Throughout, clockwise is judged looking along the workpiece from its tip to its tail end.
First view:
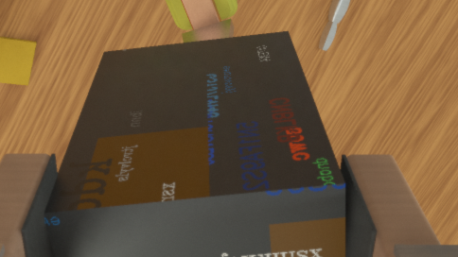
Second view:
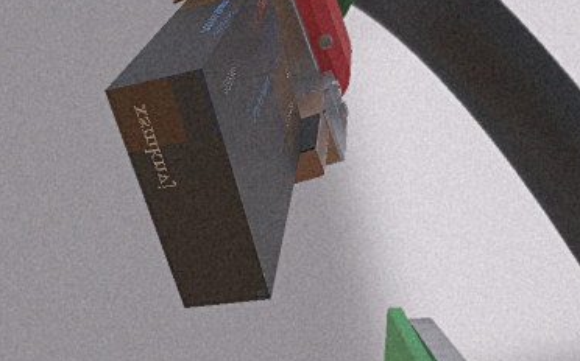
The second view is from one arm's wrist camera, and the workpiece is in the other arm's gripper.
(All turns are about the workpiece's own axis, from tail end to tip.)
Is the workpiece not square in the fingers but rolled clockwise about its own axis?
yes
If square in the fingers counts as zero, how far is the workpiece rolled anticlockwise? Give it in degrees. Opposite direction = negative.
-7
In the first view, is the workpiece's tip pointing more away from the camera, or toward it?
away
